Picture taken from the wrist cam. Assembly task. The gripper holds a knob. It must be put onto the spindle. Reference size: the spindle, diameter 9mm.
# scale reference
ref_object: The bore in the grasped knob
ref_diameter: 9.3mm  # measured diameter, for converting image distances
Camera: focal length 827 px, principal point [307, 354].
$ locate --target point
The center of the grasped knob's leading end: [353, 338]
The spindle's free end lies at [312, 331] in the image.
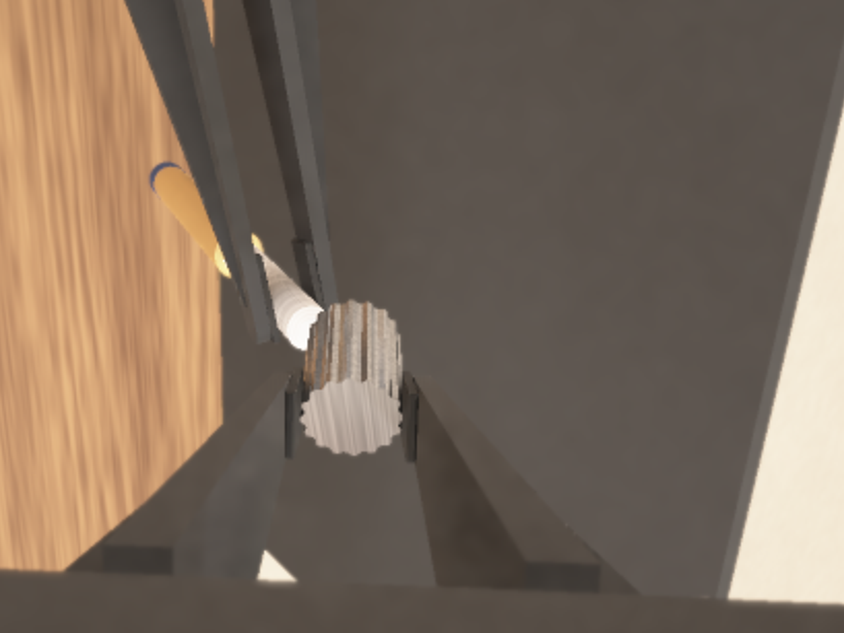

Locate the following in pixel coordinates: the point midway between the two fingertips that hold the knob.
[351, 399]

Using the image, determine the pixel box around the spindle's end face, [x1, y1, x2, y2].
[299, 318, 325, 344]

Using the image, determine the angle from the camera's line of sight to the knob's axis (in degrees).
37

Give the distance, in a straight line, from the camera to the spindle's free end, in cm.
15.9 cm

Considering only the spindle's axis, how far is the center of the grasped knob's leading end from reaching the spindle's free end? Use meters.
0.0129 m

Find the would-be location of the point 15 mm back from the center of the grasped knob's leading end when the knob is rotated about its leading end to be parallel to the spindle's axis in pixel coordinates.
[387, 370]

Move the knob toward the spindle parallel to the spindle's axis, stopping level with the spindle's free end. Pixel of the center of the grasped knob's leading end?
[328, 315]

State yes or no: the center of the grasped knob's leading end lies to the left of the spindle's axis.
no

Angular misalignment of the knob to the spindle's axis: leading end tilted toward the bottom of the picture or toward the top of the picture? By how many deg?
15° up

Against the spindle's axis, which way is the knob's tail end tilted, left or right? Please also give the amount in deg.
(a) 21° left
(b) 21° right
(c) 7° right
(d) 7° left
a

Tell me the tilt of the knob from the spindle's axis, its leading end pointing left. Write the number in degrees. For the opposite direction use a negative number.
-21

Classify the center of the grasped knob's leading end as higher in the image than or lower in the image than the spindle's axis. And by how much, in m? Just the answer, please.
0.0030 m higher

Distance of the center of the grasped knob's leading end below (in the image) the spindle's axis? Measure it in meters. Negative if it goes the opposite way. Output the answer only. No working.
-0.0030
